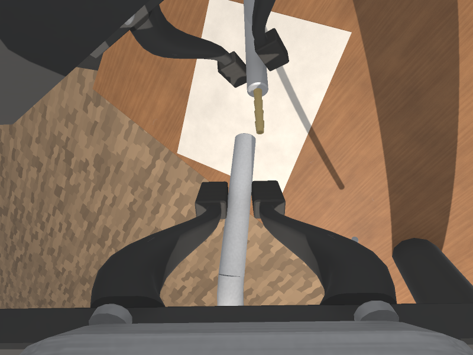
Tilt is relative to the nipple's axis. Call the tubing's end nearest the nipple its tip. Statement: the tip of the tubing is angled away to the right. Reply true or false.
true

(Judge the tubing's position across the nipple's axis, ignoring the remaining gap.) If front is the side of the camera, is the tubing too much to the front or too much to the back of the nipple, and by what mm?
Too much to the front, 2 mm.

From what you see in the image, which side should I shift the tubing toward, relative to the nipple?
The right

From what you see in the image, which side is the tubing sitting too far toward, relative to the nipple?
The left

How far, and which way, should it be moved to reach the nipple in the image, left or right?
6 mm right
